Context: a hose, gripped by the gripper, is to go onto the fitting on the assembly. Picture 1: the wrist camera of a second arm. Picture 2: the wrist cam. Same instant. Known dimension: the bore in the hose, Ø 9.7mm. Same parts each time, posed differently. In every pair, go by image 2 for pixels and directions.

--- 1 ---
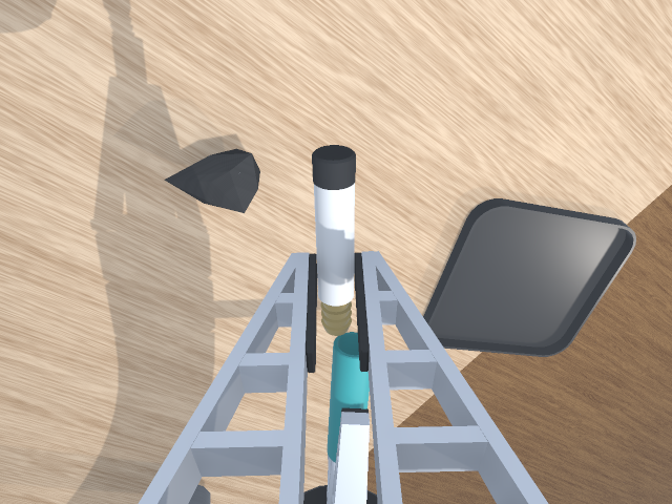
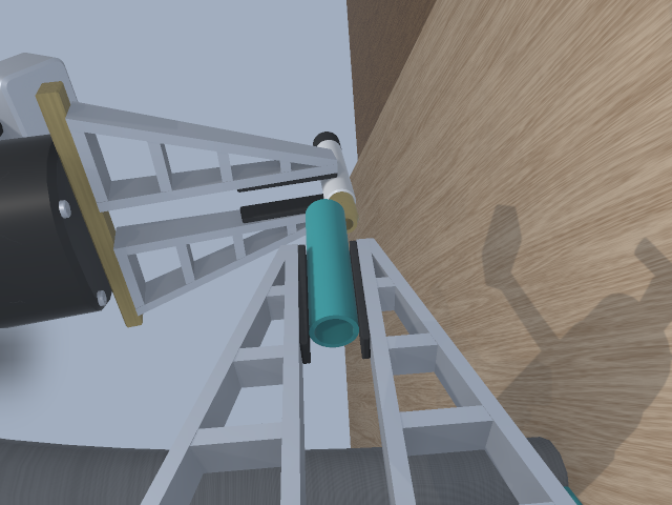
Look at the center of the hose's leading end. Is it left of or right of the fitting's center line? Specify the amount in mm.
6 mm left

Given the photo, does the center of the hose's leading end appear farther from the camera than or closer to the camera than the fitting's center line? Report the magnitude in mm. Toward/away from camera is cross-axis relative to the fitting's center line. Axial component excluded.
6 mm closer

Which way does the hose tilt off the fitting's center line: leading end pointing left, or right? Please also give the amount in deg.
4° right

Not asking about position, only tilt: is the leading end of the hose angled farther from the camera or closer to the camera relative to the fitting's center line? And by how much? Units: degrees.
3° closer
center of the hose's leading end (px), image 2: (325, 214)
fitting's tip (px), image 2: (346, 224)

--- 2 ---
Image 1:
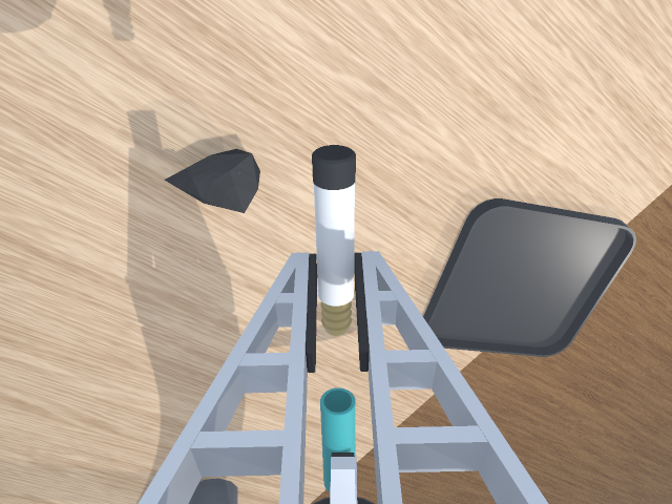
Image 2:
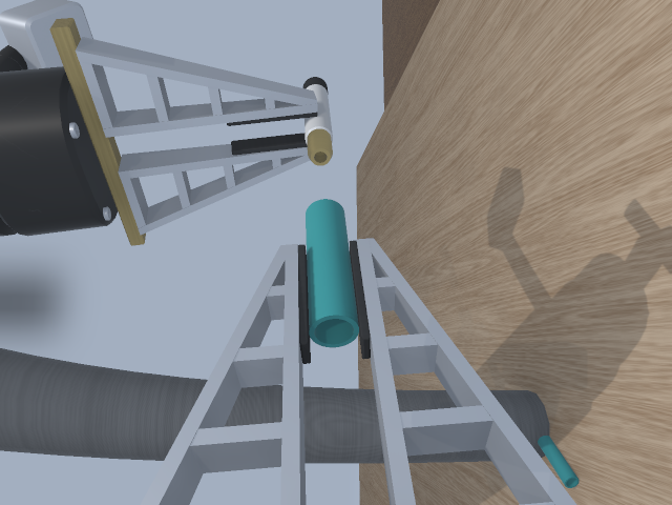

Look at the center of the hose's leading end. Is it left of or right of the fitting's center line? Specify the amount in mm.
0 mm

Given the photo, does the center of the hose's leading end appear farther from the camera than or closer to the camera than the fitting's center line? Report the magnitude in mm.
0 mm

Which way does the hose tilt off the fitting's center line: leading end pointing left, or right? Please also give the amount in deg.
0°

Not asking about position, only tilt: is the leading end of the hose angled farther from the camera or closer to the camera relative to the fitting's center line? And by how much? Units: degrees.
0°
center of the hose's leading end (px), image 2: (325, 214)
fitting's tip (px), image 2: (320, 157)

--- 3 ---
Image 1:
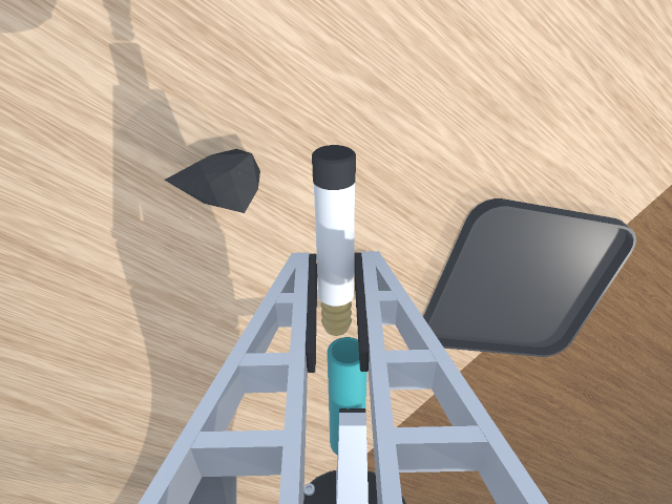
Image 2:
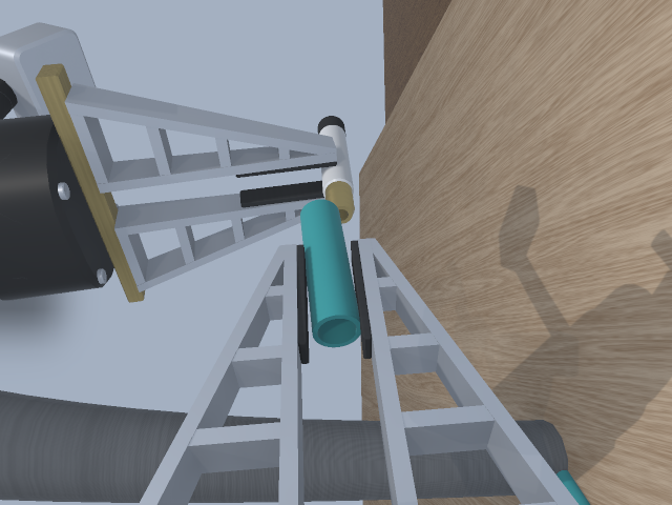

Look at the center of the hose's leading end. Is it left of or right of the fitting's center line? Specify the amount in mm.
7 mm left

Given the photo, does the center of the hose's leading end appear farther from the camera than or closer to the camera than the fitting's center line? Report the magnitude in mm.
3 mm closer

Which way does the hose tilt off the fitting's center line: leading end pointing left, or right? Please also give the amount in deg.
3° left
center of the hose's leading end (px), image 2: (319, 214)
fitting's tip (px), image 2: (341, 215)

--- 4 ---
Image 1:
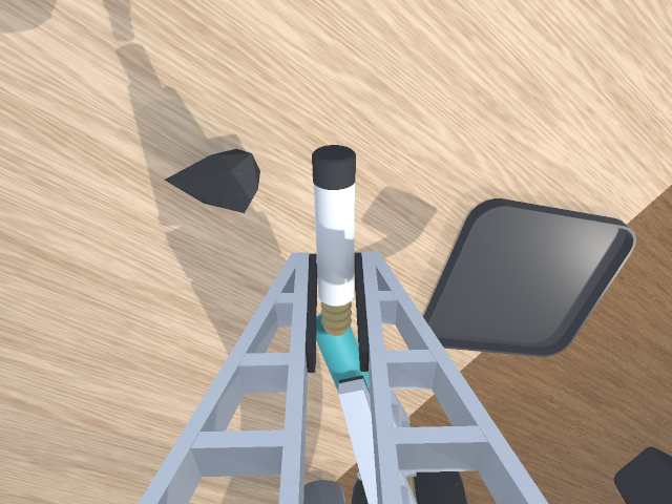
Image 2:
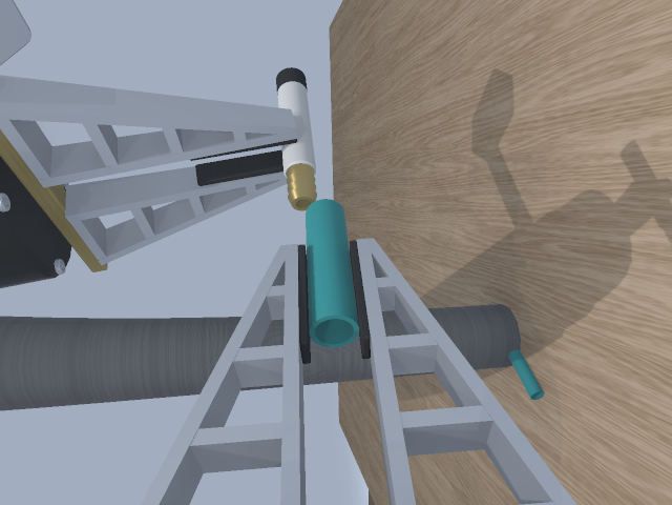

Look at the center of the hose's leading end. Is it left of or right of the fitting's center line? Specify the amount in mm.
6 mm right

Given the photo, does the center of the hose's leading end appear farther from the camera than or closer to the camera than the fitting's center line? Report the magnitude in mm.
3 mm farther

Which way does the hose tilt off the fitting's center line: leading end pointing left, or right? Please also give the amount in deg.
2° right

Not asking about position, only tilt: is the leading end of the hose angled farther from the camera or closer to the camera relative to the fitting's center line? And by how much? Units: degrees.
17° farther
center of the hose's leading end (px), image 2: (325, 214)
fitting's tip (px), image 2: (303, 203)

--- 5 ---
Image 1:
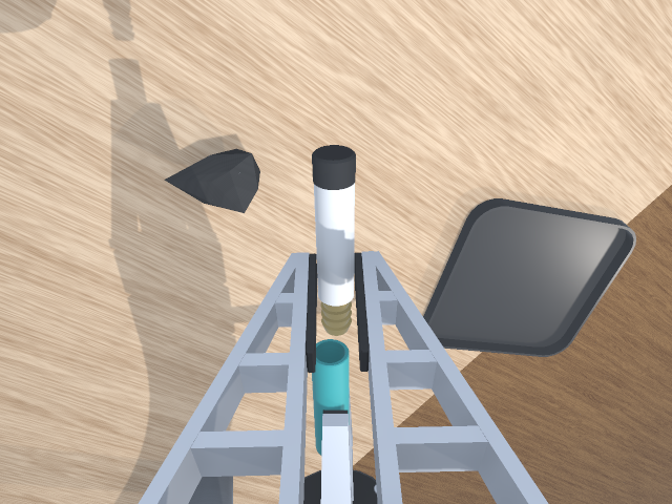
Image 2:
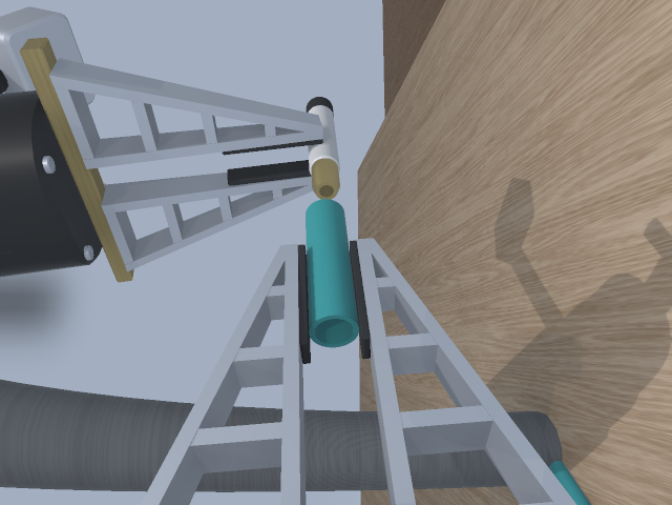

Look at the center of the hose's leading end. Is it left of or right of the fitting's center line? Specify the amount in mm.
1 mm left

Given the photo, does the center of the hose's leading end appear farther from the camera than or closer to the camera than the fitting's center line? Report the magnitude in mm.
2 mm farther

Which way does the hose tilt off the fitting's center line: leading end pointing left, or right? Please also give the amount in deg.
0°

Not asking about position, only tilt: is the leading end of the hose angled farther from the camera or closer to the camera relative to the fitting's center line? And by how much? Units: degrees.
0°
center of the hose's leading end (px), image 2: (325, 214)
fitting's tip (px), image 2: (326, 191)
